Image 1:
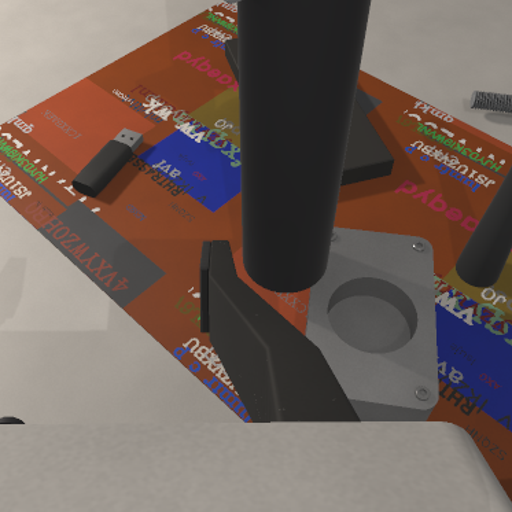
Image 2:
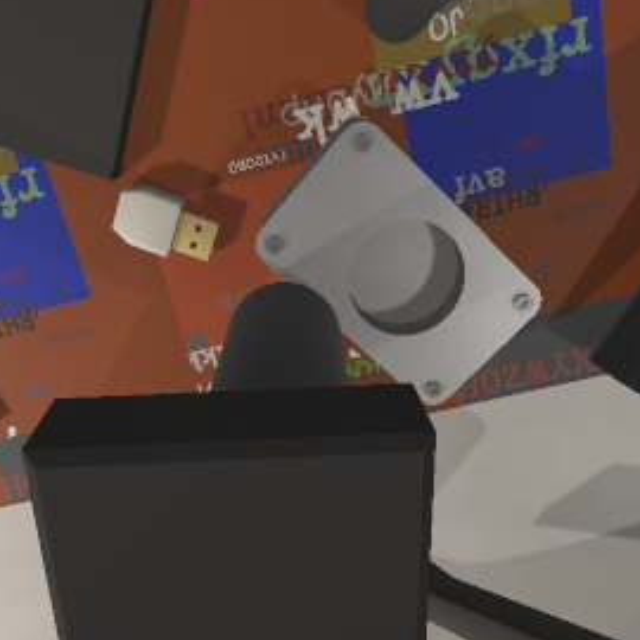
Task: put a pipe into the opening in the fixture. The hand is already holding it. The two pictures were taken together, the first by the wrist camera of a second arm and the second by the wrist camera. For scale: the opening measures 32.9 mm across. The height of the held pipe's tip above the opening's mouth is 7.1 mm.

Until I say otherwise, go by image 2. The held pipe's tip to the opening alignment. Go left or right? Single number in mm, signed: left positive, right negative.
-34.5
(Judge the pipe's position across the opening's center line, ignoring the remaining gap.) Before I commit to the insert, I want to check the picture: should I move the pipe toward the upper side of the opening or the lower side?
Move it toward the upper side in the picture.
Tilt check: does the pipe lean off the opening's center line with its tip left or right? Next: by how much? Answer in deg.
0°
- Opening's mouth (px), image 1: (372, 313)
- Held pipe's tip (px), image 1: (285, 257)
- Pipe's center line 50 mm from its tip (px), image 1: (291, 163)
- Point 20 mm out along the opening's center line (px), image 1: (381, 283)
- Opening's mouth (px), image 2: (406, 279)
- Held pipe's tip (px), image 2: (284, 339)
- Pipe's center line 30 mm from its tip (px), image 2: (282, 373)
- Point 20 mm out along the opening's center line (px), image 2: (415, 296)
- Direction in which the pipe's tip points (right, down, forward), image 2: [0.02, -0.44, 0.90]
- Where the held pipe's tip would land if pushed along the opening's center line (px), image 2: (284, 332)
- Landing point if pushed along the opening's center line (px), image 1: (284, 268)
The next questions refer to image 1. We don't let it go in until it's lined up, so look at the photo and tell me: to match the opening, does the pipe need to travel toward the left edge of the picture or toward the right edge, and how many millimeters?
Toward the right edge, 35.5 mm
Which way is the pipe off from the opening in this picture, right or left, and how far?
Left, 35.5 mm
